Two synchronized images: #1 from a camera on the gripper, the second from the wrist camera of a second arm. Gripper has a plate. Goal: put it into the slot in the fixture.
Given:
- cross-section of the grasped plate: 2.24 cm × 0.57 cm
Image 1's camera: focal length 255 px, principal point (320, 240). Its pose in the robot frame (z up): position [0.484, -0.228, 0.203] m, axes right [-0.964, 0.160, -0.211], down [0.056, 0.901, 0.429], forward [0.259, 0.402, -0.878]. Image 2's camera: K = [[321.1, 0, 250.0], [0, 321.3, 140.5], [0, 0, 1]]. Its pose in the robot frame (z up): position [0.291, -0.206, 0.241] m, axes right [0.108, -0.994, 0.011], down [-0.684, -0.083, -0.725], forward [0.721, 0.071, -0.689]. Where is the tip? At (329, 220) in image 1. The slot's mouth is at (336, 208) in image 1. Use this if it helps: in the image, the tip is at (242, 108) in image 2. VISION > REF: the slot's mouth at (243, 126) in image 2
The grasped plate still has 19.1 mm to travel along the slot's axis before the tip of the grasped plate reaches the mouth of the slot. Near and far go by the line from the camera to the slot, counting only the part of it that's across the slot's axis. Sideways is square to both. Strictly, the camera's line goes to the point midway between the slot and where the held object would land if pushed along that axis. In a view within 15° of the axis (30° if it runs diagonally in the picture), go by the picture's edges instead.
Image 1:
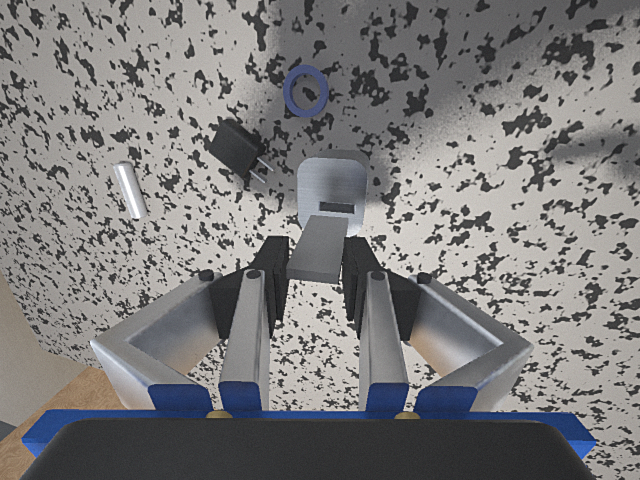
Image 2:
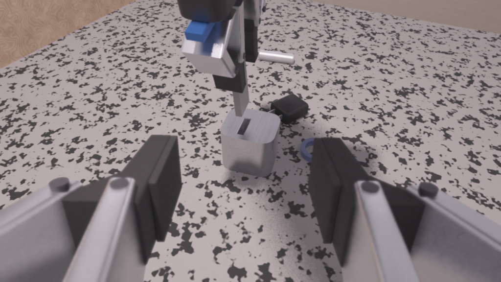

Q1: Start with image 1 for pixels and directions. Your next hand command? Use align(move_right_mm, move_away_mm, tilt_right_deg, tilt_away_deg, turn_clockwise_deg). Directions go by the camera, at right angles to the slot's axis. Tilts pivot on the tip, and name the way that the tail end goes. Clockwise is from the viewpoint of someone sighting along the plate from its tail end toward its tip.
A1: align(0.7, -1.8, -4, -3, 0)
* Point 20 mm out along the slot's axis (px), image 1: (331, 219)
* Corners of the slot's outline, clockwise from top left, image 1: (319, 201), (354, 205), (353, 214), (319, 211)
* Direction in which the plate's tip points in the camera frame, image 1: [0.17, -0.50, 0.85]
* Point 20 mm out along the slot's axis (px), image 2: (243, 109)
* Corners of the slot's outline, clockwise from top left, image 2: (244, 117), (250, 119), (243, 134), (236, 133)
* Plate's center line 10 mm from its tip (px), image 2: (241, 99)
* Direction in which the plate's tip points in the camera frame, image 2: [0.07, 0.71, 0.70]
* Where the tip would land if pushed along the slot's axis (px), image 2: (242, 124)
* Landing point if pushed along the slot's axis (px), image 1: (334, 210)
